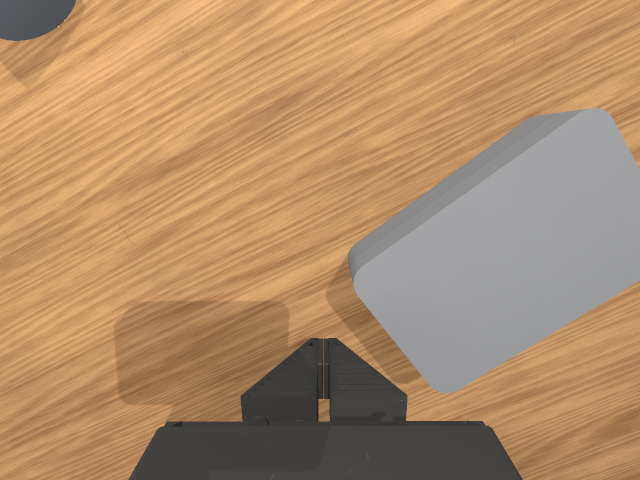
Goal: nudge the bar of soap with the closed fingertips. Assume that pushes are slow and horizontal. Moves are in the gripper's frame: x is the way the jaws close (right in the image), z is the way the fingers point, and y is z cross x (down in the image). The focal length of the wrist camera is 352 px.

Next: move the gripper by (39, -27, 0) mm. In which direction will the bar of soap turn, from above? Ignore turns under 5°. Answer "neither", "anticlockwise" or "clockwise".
neither

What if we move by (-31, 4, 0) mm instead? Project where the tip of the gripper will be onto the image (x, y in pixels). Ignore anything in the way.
(249, 363)

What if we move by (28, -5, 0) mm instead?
(390, 343)

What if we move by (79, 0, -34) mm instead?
(567, 414)

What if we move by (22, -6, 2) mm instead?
(375, 339)

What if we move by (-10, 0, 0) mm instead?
(299, 354)
